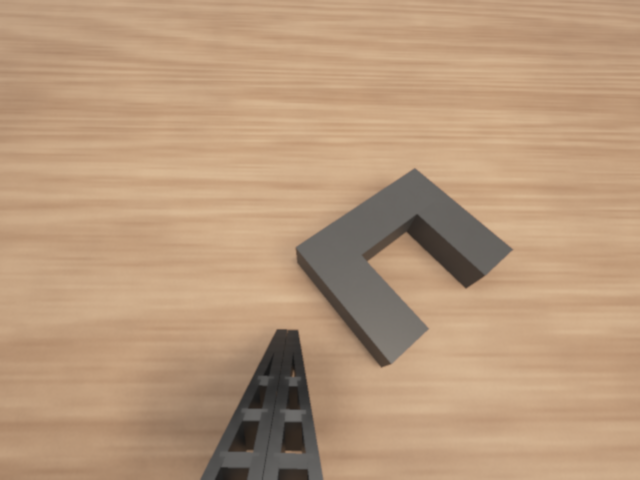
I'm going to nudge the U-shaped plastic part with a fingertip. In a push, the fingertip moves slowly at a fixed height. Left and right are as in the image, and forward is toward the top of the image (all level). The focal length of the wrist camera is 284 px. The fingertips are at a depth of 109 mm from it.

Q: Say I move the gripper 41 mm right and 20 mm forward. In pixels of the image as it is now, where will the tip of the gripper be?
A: [387, 286]

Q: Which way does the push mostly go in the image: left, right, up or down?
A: right

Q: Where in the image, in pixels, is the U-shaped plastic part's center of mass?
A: [393, 249]

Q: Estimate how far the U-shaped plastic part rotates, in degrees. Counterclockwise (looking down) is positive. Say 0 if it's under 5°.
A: 15

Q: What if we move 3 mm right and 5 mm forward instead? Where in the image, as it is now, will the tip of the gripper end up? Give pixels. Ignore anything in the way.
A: [295, 322]
